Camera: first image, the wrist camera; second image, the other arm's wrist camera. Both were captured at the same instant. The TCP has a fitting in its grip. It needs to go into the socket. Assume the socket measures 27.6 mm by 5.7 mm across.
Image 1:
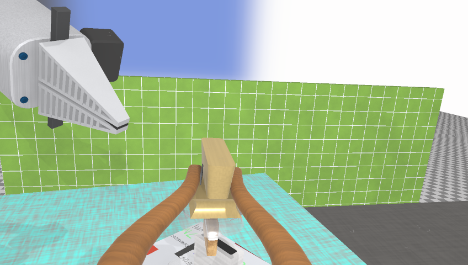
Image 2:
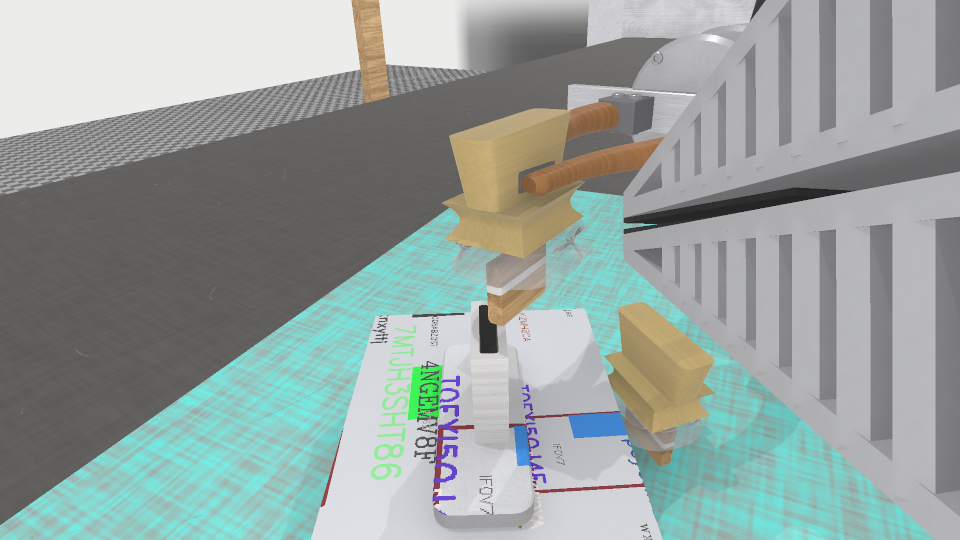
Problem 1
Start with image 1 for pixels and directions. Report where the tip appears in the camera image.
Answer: [209, 241]
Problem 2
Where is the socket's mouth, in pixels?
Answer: [218, 242]
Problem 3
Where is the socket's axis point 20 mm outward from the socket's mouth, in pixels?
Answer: [219, 213]
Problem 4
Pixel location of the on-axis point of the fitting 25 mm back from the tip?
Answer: [212, 203]
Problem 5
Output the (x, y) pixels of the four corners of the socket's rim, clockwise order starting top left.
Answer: [200, 234], [207, 231], [237, 251], [231, 255]
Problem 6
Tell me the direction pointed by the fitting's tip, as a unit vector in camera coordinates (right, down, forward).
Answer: [-0.09, 0.96, 0.27]
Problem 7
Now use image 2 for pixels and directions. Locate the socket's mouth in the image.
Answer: [488, 327]
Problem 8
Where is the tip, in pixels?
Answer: [518, 305]
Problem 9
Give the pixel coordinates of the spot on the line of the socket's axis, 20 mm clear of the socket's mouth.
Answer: [486, 272]
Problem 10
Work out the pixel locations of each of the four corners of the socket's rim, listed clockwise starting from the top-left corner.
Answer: [478, 305], [495, 304], [498, 353], [479, 353]
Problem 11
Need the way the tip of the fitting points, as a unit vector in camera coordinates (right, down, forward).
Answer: [0.05, 0.90, 0.44]
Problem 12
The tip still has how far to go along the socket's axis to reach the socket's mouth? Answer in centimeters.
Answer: 0.63 cm
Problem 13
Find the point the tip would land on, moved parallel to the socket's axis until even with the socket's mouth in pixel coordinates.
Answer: [518, 322]
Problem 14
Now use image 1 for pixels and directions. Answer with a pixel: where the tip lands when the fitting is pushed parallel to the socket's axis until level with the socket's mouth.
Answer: [208, 250]
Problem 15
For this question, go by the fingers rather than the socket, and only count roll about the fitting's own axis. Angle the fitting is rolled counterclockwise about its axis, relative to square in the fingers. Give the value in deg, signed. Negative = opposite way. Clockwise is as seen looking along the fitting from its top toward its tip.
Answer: 8
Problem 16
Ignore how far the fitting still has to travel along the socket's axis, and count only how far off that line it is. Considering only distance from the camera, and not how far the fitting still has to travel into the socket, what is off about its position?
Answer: It is too close to the camera
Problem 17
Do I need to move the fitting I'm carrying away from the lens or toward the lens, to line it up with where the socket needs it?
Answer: I need to move it away from the lens.
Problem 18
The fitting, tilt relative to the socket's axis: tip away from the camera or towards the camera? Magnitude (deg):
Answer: 1 degree away
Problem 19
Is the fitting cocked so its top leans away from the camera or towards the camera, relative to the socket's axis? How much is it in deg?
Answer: 1 degree towards
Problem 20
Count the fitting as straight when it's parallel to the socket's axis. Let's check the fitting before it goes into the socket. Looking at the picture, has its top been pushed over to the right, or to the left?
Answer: Right
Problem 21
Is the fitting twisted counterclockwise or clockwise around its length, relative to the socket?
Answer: clockwise
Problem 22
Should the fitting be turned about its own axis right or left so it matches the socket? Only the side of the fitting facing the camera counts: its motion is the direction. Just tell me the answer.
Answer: right
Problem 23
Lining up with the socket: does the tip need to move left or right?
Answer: right
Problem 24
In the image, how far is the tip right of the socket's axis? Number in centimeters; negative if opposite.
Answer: -0.56
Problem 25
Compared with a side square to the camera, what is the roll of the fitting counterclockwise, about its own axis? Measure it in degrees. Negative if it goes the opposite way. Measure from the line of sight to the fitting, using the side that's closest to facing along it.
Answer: 9
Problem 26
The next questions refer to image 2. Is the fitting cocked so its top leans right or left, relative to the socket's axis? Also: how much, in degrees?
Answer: 1 degree left
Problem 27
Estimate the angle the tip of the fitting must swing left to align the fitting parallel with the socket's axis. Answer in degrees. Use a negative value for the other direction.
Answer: 1
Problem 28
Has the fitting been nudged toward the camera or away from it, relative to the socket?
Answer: Away from it
